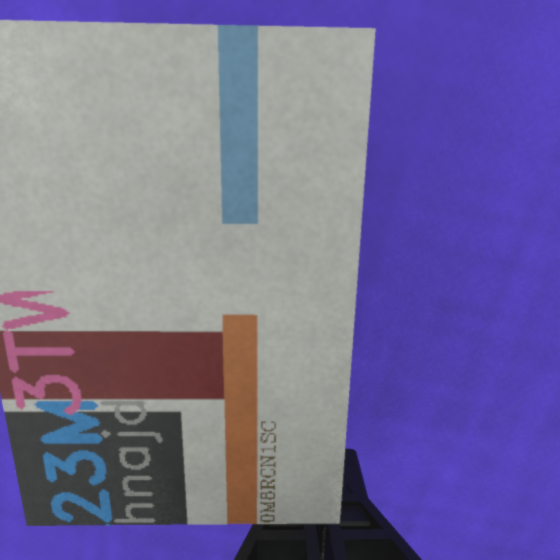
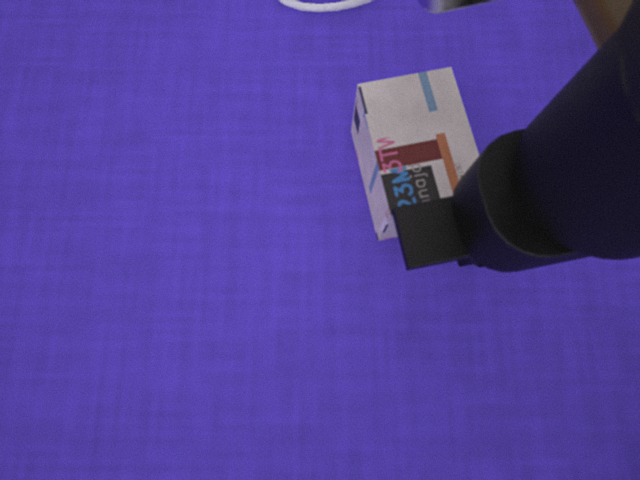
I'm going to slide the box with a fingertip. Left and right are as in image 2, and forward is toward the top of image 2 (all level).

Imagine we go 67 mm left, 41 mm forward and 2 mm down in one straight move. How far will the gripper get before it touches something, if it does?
About 13 mm
